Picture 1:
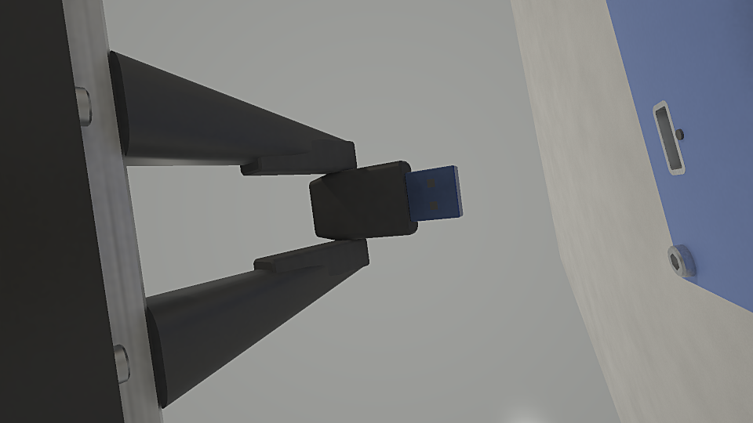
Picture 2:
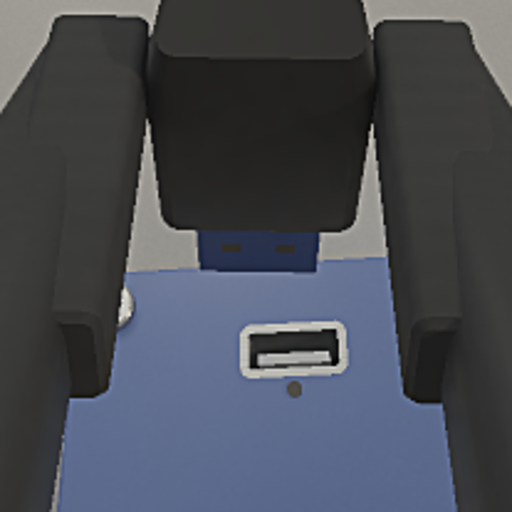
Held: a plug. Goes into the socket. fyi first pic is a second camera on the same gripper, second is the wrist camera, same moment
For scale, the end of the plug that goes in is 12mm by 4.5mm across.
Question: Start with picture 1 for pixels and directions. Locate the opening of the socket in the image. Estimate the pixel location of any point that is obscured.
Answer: (668, 138)
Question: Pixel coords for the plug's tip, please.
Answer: (458, 191)
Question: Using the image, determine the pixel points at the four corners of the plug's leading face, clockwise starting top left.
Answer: (453, 164), (457, 165), (463, 215), (459, 217)
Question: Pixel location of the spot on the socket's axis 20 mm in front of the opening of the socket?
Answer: (555, 166)
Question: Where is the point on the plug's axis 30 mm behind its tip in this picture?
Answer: (347, 205)
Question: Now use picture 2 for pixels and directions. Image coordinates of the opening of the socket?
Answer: (293, 349)
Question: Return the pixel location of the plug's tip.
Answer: (258, 252)
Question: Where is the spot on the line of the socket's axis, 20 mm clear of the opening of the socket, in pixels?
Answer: (278, 296)
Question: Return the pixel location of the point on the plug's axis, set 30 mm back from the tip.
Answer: (260, 90)
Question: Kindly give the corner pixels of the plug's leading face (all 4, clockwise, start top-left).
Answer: (201, 231), (315, 232), (316, 274), (198, 272)
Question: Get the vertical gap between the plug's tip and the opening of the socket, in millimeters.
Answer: 40.8 mm
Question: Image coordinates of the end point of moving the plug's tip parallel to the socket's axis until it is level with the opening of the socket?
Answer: (293, 371)
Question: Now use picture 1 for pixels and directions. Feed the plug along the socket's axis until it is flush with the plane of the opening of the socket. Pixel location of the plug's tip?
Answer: (675, 137)
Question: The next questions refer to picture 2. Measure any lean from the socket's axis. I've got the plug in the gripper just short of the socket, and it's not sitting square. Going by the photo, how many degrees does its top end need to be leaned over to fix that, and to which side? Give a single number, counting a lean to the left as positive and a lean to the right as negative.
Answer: 7.5°
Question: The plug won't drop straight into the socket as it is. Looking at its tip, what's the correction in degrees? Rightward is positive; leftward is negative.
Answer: +7.5°
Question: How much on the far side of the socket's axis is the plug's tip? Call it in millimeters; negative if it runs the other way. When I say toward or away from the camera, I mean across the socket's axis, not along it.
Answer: -2.8
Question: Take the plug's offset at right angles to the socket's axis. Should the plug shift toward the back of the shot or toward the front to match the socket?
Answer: Toward the back
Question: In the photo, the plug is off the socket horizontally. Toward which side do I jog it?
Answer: The right side
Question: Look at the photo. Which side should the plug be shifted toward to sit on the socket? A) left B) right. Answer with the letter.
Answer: B
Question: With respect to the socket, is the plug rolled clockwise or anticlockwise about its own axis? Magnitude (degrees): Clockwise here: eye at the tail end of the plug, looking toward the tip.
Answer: clockwise, 1.6°
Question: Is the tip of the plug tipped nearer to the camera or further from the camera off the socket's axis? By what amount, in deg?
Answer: nearer, 1.0°
